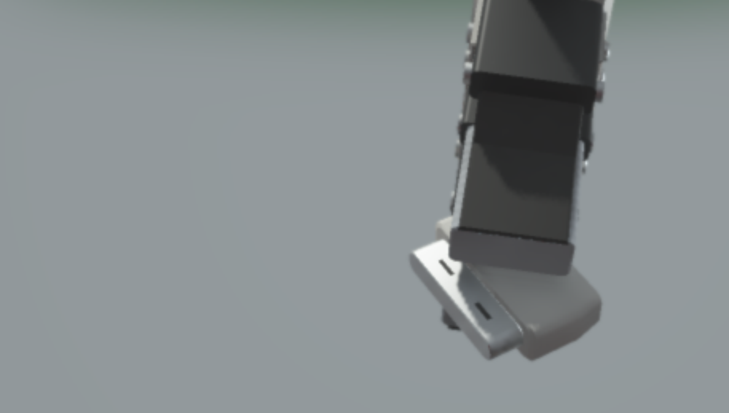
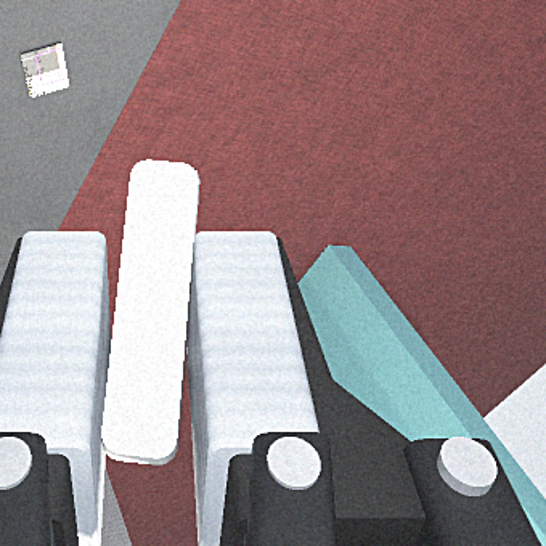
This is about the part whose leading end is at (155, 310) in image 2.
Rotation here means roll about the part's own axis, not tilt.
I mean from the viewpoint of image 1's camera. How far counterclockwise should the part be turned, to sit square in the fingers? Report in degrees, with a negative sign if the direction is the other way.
-6
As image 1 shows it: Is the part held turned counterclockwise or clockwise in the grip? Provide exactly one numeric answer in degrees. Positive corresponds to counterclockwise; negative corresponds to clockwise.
6
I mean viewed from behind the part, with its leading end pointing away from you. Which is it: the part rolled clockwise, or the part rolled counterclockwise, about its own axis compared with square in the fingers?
clockwise
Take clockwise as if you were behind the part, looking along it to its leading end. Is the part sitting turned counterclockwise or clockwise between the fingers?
clockwise
